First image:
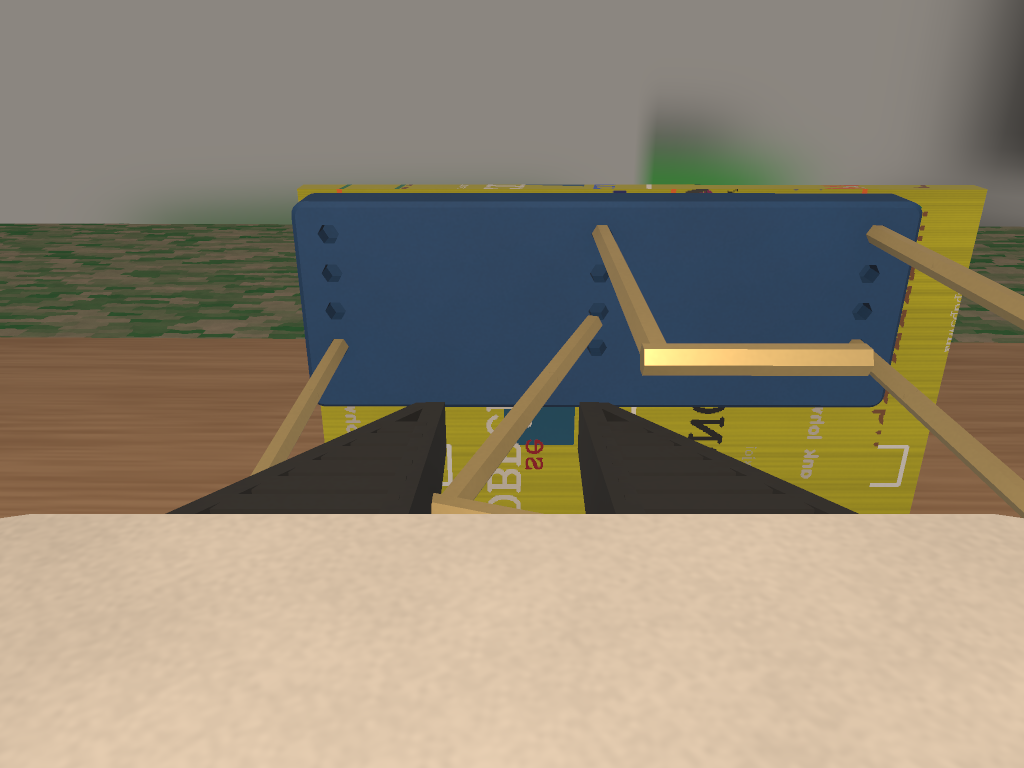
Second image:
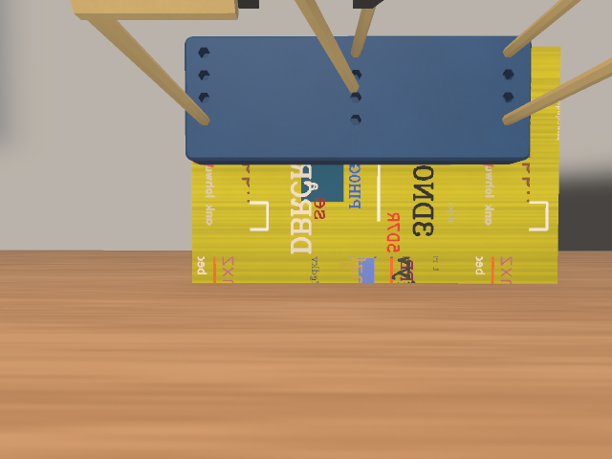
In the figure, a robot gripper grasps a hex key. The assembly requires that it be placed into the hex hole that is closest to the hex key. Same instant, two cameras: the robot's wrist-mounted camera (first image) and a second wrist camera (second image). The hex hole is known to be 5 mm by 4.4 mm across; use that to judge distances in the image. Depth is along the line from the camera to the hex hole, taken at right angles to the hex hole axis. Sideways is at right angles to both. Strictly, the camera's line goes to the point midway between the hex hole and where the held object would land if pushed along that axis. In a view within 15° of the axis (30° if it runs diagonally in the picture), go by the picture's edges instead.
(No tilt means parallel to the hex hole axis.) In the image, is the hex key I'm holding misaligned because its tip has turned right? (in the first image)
Yes

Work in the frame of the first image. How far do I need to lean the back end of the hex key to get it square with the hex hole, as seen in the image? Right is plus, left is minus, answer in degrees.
18°

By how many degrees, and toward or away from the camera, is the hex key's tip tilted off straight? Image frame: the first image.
6 degrees, away from the camera.

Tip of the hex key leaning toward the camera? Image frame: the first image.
No

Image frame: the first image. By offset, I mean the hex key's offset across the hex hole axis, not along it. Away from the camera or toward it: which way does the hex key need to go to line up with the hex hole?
away

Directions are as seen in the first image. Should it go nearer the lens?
No

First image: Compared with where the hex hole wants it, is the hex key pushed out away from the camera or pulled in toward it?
Pulled in

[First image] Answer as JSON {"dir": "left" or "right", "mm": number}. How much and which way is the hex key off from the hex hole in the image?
{"dir": "left", "mm": 2.0}

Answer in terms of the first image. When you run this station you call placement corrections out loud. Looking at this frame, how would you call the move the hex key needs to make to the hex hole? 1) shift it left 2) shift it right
2
